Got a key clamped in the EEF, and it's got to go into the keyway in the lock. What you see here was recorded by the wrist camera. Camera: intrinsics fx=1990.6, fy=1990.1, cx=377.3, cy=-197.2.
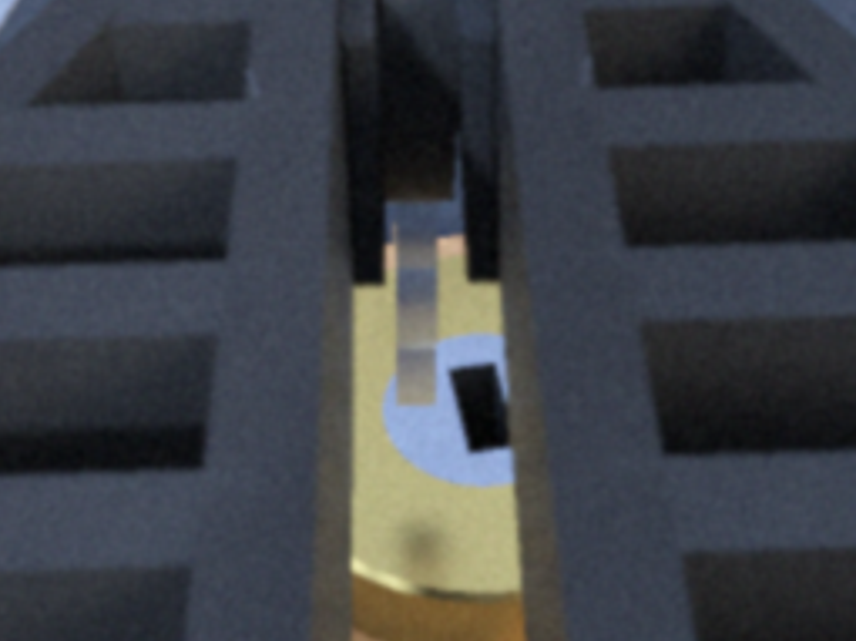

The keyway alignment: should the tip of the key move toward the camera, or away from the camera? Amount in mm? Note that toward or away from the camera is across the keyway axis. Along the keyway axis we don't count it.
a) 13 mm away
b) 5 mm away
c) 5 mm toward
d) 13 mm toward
b
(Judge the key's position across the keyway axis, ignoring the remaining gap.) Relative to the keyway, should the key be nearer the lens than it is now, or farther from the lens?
Farther
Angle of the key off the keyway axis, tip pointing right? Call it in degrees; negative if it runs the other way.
-2
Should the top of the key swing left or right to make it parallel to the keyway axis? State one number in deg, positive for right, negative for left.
-2
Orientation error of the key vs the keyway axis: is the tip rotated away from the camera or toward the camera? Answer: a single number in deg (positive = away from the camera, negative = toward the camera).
+1
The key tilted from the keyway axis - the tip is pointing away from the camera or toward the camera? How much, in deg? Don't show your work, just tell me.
1° away
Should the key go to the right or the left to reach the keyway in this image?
The right
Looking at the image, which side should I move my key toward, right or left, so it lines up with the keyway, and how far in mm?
Right, 4 mm
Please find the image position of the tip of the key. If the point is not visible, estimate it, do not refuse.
(416, 392)
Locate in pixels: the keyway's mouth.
(482, 407)
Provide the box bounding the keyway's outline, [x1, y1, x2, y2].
[447, 362, 518, 454]
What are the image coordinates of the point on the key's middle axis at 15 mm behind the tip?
(415, 195)
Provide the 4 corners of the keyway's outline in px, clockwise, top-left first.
(447, 369), (495, 362), (518, 447), (468, 454)
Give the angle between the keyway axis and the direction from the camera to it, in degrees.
43
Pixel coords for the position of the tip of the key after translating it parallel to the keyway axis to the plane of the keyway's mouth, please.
(419, 468)
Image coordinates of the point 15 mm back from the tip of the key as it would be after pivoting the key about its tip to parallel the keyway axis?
(408, 193)
